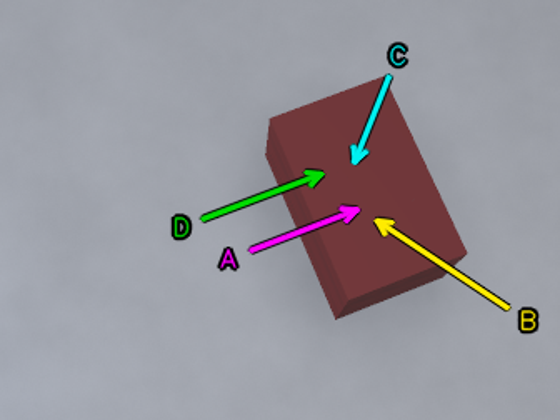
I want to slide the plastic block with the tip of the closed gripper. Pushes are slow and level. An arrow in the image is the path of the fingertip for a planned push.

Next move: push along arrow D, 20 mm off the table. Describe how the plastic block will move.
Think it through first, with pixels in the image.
The push goes from [203, 218] to [321, 174].
In the image, it goes mostly right.
The center of mass is at [359, 201].
The push's line passes above the center of mass.
Pushing right, above the center of mass, turns it clockwise.
Answer: It slides, and turns clockwise by about 20° (seen from above).
